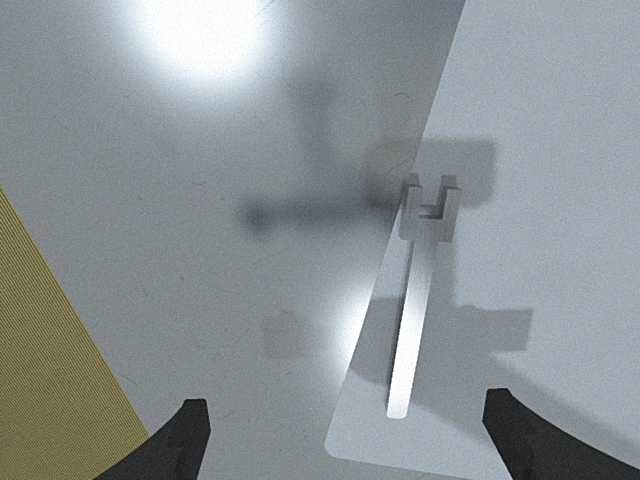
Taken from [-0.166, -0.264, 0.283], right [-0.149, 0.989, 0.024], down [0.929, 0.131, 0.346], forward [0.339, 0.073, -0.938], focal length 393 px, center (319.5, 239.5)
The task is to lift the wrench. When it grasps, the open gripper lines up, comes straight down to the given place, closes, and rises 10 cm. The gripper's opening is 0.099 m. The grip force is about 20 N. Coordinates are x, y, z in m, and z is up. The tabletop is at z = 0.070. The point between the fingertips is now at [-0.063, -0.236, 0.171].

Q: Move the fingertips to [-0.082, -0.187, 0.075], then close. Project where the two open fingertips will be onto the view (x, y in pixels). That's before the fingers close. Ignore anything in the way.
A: [336, 271] and [505, 265]

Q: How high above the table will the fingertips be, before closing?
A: 0.005 m

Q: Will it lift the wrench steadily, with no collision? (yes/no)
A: yes

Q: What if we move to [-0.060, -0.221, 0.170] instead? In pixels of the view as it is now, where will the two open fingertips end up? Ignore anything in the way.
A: [250, 420] and [517, 411]

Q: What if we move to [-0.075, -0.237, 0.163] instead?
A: [213, 370] and [481, 361]

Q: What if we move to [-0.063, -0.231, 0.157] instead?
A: [229, 389] and [480, 380]
